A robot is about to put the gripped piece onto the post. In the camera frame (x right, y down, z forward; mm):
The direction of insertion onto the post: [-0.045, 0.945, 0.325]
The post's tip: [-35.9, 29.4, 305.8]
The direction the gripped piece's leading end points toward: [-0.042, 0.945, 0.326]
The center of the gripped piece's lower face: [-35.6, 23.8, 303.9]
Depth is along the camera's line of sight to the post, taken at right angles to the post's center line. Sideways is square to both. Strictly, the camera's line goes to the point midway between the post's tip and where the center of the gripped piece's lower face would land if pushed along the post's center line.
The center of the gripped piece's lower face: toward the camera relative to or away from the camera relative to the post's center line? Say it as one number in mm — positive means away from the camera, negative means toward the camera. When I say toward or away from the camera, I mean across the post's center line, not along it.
0.1
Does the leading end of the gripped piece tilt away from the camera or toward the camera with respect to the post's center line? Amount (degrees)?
0 deg
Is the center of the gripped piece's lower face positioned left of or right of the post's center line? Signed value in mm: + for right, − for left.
0.0
